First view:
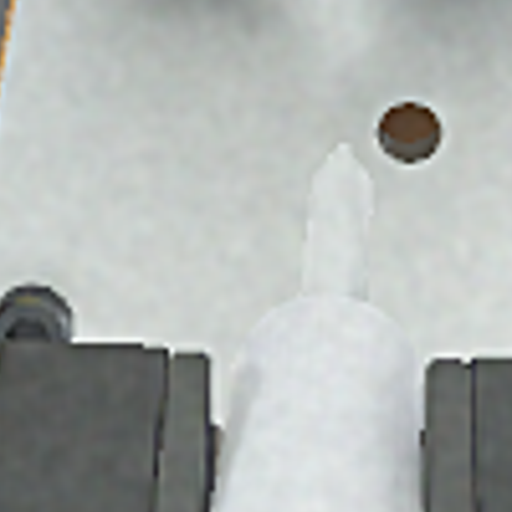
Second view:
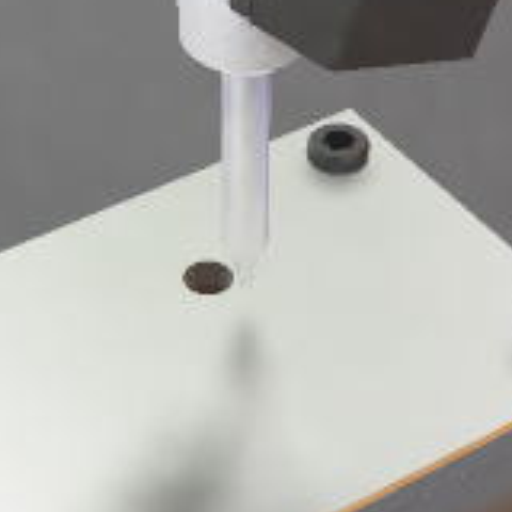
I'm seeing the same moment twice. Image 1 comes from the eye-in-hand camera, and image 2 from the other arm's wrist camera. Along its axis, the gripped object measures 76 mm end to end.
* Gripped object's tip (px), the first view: [344, 146]
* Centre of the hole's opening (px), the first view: [409, 133]
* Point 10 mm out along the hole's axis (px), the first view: [414, 211]
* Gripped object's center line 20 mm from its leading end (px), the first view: [332, 307]
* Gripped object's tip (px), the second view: [245, 286]
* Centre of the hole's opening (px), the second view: [208, 277]
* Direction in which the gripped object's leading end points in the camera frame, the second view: [0.01, 0.74, 0.68]
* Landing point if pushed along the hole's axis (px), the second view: [245, 301]
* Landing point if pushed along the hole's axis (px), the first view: [344, 133]
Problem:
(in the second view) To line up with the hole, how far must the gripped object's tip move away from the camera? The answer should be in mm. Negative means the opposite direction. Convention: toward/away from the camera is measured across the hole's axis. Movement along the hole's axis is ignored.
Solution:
3.0
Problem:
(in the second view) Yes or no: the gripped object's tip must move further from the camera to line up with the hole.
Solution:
Yes
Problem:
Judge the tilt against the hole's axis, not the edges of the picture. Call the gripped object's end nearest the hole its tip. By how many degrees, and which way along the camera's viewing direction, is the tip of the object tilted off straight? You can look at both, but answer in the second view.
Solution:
3.0° away from the camera
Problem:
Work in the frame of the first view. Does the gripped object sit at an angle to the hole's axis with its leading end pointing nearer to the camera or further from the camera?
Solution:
Further
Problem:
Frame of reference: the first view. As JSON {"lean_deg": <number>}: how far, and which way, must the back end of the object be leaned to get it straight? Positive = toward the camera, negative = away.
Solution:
{"lean_deg": -2.6}
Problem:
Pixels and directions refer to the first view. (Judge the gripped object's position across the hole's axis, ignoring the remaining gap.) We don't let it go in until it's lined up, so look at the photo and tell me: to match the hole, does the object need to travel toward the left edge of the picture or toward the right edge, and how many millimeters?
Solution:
Toward the right edge, 4.4 mm
